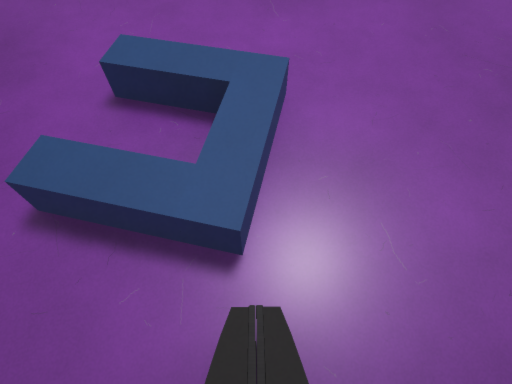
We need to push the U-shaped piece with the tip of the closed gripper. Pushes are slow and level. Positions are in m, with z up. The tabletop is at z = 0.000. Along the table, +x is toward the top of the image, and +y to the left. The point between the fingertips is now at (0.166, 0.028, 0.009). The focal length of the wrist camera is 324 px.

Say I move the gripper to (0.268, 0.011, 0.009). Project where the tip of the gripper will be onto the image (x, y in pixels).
(292, 84)

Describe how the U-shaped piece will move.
It slides along with almost no turn.

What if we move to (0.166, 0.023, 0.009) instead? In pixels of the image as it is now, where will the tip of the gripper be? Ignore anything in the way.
(271, 327)

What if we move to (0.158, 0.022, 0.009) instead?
(276, 360)

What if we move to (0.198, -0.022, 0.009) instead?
(406, 224)

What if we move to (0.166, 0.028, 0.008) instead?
(255, 328)

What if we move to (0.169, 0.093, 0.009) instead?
(24, 314)

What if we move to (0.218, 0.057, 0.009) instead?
(174, 175)
